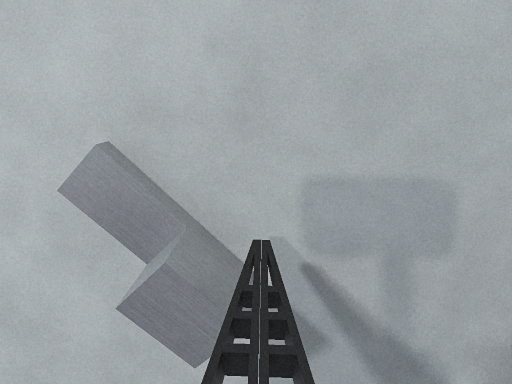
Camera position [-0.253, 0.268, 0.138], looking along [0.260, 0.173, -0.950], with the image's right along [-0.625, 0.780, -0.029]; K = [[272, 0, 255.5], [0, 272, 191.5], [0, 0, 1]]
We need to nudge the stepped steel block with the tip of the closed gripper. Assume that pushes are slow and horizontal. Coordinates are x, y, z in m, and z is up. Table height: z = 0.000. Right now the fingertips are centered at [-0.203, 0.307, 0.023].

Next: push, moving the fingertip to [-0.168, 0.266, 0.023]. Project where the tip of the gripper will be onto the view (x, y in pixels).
[149, 246]

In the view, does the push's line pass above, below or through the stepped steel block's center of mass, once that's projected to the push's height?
Above it

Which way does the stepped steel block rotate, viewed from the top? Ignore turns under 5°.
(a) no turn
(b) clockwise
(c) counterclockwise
c

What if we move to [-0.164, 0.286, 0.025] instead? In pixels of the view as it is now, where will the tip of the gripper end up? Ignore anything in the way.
[178, 275]

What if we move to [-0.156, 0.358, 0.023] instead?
[278, 354]

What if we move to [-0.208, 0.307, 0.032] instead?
[267, 246]

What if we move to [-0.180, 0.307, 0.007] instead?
[235, 257]
